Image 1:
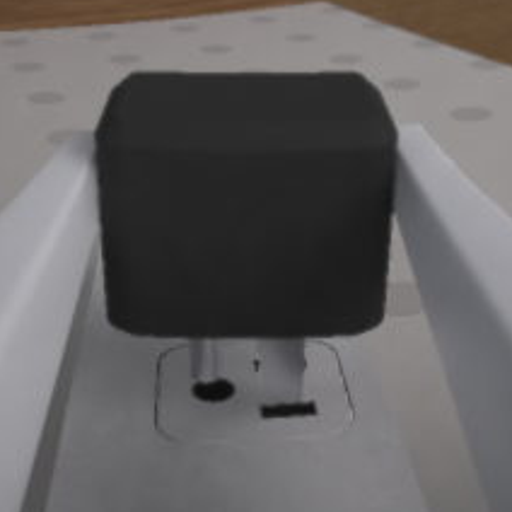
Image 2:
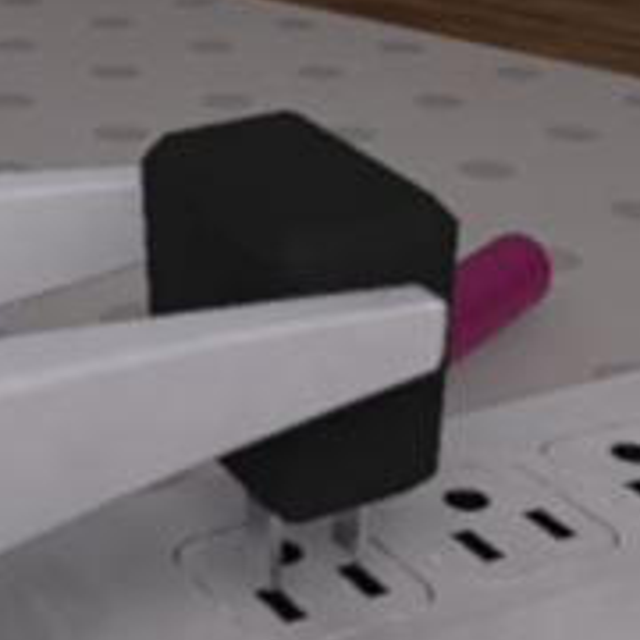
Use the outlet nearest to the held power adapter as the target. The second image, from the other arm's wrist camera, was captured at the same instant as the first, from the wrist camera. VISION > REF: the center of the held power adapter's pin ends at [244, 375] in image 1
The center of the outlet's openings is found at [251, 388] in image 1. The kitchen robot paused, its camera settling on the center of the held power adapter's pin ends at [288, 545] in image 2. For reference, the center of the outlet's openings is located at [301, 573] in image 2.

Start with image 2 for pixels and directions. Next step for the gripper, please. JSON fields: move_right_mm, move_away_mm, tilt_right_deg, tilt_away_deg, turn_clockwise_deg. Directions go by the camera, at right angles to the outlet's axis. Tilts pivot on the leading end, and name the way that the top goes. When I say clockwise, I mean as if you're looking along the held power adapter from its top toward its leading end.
{"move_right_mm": 2.0, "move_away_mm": 0.1, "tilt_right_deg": 2, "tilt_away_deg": 3, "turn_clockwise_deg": -3}
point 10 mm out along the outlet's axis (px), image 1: [250, 341]
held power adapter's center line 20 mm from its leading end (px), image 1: [245, 277]
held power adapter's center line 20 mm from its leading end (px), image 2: [289, 409]
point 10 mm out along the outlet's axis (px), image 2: [306, 507]
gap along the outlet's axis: 4.2 mm
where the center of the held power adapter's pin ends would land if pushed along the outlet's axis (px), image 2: [286, 572]
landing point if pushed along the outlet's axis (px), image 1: [245, 395]
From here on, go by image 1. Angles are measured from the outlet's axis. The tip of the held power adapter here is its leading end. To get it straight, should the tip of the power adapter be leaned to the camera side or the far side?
Lean it 4° to the camera side.
